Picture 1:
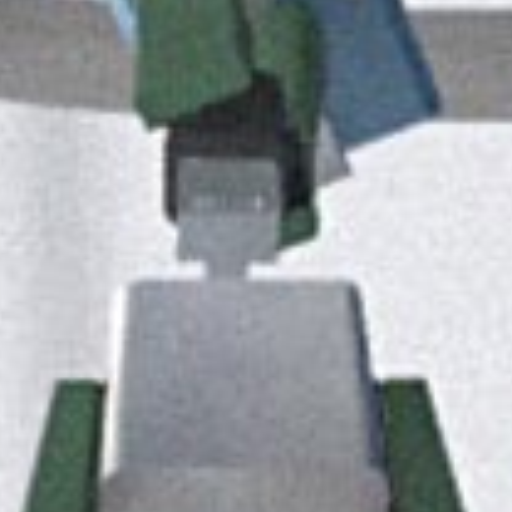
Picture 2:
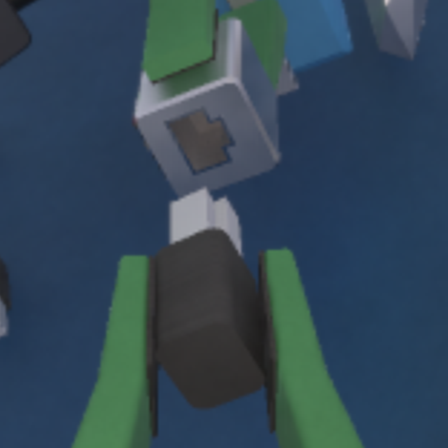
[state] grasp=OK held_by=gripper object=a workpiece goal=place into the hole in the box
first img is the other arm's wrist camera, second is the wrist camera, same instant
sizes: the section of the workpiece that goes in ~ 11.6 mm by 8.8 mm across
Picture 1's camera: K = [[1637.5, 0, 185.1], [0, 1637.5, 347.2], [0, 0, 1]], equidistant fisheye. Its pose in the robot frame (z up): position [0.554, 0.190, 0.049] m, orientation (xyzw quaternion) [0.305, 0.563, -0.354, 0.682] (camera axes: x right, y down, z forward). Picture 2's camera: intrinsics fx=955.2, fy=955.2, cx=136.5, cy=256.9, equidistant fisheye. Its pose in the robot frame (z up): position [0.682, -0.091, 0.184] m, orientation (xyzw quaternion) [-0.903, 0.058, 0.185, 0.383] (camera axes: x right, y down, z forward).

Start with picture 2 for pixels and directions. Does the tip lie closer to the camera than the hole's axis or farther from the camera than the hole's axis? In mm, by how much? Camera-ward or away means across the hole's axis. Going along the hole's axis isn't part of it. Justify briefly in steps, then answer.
Picture 2: tip at (203, 219), hole at (198, 141)
Picture 1: tip at (227, 238), hole at (229, 364)
Let g be the gap along the axis, d the offset away from picture 2's camera, and s the offset to the right in picture 2
s ≈ 2.1 mm
In picture 2 it looks 13.4 mm out along the axis: 0.52 g + 0.86 d - 0.01 s = 13.4
In picture 1 it looks 0.0 mm across the axis (right is positive): 0.88 d + 0.48 s = 0.0
Solving: g = 27.7 mm, d = -1.1 mm
Answer: Closer, 1.1 mm

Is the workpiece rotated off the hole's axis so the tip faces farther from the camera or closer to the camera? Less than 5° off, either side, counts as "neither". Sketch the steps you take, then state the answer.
Tip at (203, 219)
30 mm back along its center line: (209, 330)
If it were straight, that would be at (194, 336)
The difference has a component of 6.0 px closer to the camera
At about 4.9 px/mm, that's 6.0 / 4.9 = 1.2 mm
Its back end leans asin(1.2 / 30) = 2° that way, so its tip points farther from the camera
Answer: neither
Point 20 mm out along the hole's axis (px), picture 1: (227, 257)
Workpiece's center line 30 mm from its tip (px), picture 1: (225, 135)
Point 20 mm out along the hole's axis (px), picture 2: (193, 198)
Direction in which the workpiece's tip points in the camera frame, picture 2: [0.03, -0.59, 0.81]
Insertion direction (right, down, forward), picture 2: [0.10, -0.62, 0.78]
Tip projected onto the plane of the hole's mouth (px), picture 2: (209, 137)
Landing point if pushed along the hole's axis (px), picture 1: (229, 384)
